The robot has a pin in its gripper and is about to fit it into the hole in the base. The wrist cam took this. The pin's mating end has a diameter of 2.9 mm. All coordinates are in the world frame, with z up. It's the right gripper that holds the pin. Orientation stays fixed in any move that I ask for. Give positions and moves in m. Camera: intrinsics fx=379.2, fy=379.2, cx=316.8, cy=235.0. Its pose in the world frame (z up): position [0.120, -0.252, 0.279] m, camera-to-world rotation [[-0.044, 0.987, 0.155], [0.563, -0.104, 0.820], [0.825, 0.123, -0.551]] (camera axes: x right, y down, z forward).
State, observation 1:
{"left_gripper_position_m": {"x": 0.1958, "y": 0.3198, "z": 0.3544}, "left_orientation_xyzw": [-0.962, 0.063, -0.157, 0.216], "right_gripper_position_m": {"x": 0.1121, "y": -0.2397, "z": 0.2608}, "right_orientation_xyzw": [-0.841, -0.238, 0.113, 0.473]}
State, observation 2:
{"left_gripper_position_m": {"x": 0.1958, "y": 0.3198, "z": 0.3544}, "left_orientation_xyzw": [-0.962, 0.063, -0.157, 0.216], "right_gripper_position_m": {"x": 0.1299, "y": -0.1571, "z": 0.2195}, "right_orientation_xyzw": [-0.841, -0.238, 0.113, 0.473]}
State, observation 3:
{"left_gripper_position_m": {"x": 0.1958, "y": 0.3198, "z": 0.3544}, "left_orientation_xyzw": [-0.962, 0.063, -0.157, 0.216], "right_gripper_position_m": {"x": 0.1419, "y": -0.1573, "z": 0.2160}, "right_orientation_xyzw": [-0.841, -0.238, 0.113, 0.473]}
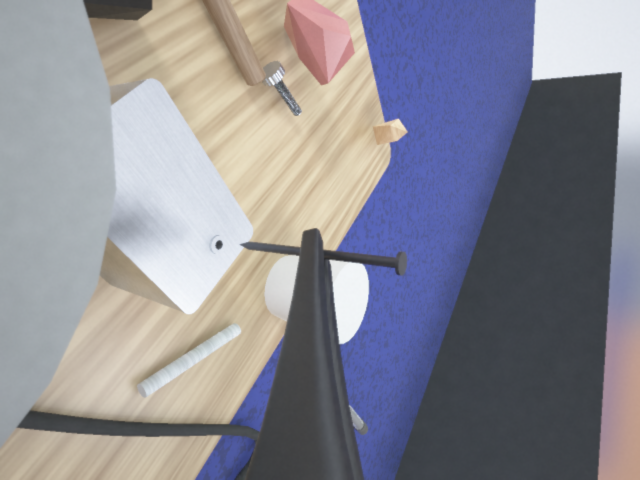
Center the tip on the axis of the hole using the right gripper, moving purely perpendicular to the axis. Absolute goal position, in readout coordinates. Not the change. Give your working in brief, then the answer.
Now at {"x": 0.1419, "y": -0.1573, "z": 0.2160}
Move by {"x": 0.0022, "y": 0.0019, "z": 0.0000}
x: 0.1419 + 0.0022 = 0.1441
y: -0.1573 + 0.0019 = -0.1554
z: 0.2160 + 0.0000 = 0.2160
So: {"x": 0.1441, "y": -0.1554, "z": 0.2160}
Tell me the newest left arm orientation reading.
[-0.962, 0.063, -0.157, 0.216]
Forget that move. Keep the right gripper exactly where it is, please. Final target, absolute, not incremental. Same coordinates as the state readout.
{"x": 0.1419, "y": -0.1573, "z": 0.2160}
